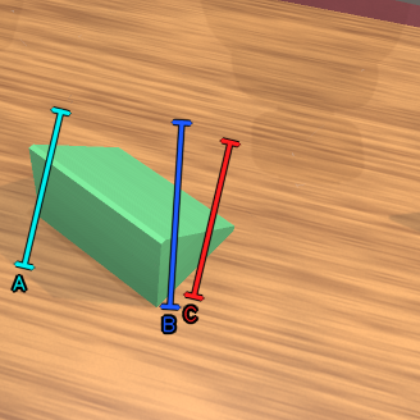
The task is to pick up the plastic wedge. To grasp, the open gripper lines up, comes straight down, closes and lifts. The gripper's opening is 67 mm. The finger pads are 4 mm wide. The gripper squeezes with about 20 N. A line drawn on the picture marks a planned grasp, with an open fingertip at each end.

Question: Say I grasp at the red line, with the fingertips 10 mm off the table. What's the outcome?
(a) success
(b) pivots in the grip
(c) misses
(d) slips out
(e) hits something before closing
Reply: d
